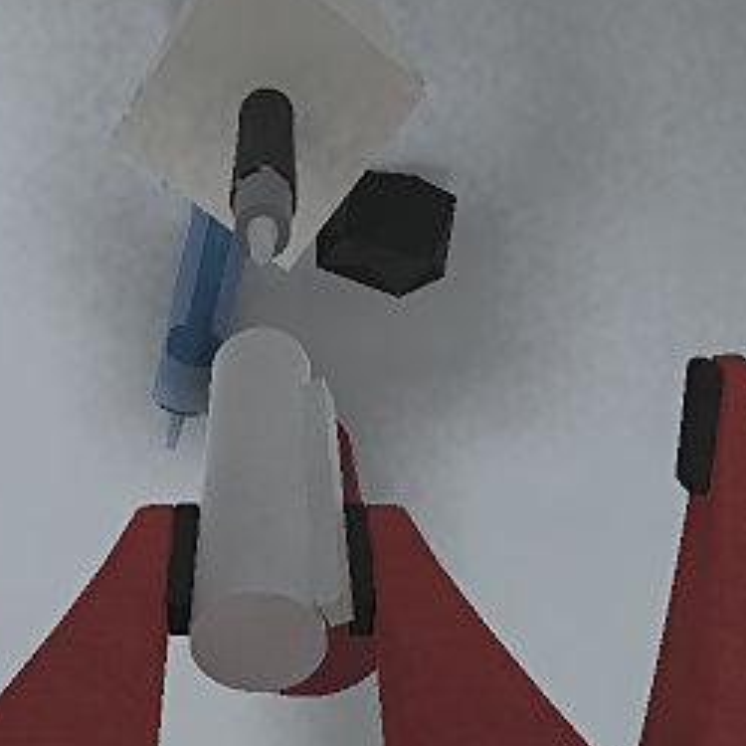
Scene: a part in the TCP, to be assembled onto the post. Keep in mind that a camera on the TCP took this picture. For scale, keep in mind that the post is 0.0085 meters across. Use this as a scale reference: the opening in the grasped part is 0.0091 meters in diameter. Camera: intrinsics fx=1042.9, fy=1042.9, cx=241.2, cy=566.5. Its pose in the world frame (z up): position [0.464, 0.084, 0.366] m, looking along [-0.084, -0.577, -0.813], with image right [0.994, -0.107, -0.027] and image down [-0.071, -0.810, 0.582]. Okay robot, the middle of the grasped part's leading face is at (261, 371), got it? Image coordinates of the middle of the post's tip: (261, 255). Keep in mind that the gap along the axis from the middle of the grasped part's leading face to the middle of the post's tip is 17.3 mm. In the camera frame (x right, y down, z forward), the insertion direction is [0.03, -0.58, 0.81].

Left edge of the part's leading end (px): (212, 369)
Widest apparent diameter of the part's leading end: 97 px
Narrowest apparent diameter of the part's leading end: 87 px
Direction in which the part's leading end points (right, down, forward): [0.02, -0.63, 0.78]
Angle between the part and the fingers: 0 deg
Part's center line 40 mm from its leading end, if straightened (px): (255, 570)
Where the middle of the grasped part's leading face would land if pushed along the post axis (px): (262, 314)

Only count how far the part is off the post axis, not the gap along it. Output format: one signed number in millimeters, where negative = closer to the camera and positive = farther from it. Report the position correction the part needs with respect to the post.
-7.8

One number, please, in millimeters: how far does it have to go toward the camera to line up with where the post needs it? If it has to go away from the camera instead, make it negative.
+7.8 mm

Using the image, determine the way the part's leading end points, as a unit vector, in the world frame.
[0.00, 0.06, -1.00]

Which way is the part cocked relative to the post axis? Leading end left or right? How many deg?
0 deg

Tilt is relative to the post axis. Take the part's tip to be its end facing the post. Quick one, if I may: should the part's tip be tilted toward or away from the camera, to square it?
Away

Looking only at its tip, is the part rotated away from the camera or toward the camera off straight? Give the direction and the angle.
Toward the camera, 4°

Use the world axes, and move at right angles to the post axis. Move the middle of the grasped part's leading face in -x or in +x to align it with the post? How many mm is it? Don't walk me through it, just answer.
+x, 0.6 mm

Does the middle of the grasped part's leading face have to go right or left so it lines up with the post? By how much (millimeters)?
Left, 0.4 mm

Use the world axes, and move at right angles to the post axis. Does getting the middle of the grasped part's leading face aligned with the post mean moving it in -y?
No

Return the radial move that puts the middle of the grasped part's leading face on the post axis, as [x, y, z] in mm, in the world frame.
[0.6, 7.8, 0.0]
